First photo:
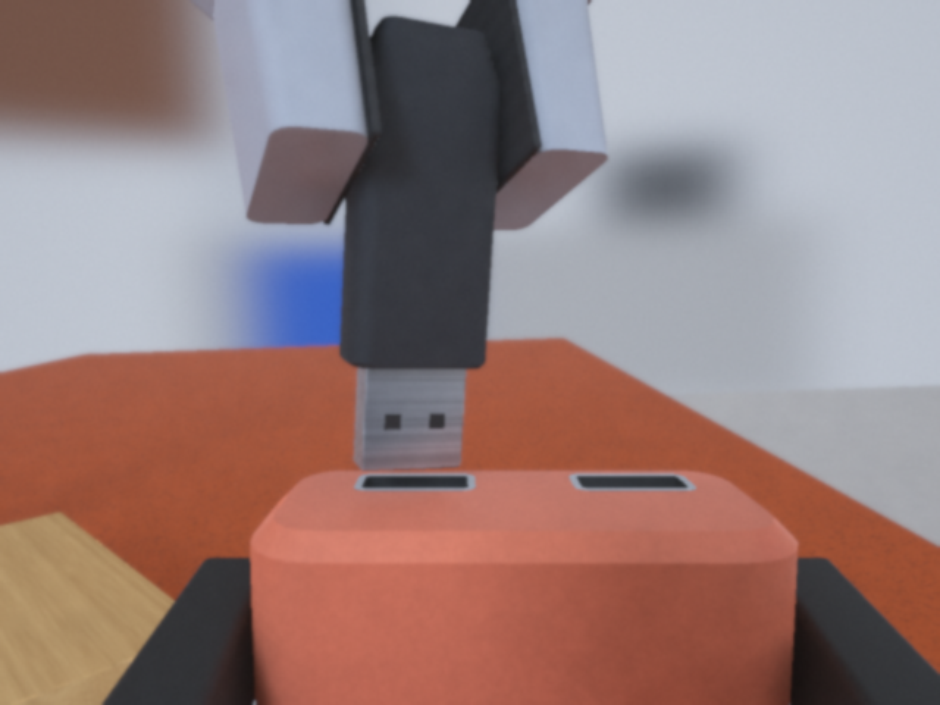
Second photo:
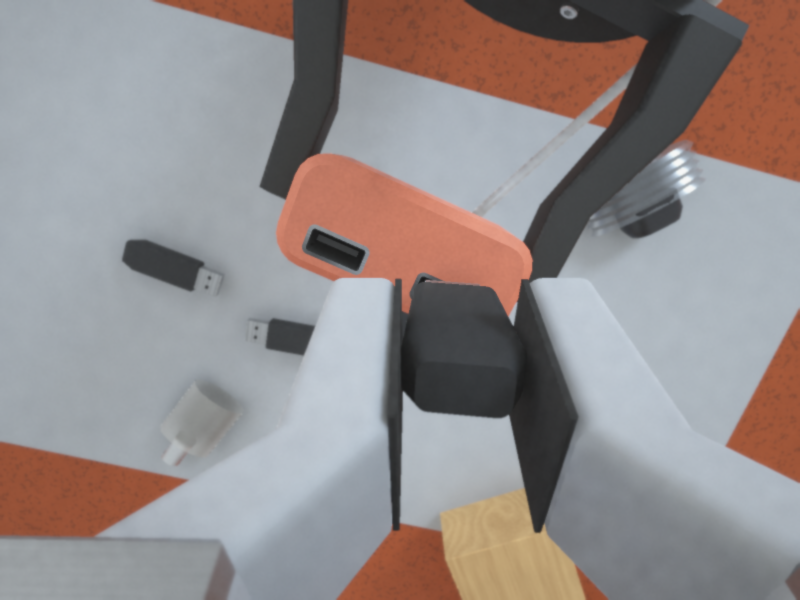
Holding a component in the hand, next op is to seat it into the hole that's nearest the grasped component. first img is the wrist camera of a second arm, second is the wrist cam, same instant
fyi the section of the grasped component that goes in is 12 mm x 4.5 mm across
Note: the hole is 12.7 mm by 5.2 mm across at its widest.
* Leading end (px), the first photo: [407, 464]
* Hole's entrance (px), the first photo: [415, 482]
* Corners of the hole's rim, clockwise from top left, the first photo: [366, 476], [467, 476], [468, 488], [360, 488]
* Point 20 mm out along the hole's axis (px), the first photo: [414, 318]
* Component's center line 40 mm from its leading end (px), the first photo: [425, 115]
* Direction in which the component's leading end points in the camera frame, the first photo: [-0.06, 0.99, 0.11]
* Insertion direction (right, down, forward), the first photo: [0.00, 0.99, 0.10]
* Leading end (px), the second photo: [451, 291]
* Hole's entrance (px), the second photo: [442, 296]
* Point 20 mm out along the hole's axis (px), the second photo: [449, 326]
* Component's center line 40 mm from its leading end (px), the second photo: [460, 361]
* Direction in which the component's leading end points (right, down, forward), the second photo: [0.08, -0.25, 0.96]
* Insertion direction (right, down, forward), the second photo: [0.03, -0.28, 0.96]
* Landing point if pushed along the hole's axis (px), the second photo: [450, 288]
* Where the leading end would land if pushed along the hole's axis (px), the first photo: [407, 488]
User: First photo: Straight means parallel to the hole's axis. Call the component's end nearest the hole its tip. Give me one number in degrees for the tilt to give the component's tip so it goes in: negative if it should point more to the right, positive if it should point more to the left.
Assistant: -3°
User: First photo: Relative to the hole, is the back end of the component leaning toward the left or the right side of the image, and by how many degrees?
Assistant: Toward the right side, 3 degrees
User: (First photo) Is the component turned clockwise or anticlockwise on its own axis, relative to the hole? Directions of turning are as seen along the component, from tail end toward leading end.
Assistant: Anticlockwise
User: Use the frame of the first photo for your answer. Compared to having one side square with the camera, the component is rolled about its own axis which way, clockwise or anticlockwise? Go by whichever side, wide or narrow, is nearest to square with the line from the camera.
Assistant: Anticlockwise
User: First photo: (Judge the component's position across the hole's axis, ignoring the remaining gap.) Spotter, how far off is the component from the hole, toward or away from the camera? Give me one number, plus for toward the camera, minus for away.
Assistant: +3 mm
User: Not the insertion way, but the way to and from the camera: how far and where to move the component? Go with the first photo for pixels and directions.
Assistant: 3 mm farther from the camera
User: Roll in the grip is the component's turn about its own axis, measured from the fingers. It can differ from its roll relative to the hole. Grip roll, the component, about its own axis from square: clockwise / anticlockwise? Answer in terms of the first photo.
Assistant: Clockwise
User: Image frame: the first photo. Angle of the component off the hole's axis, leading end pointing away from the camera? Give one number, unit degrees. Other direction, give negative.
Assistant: 1
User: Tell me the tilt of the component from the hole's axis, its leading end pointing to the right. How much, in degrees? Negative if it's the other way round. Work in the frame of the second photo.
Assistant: 2
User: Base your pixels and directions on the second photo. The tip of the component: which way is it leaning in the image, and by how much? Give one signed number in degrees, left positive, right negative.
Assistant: -2°
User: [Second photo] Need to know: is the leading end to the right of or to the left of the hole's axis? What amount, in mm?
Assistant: Right, 2 mm
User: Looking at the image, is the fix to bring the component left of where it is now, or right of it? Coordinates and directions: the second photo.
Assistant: The fix is to bring it left.
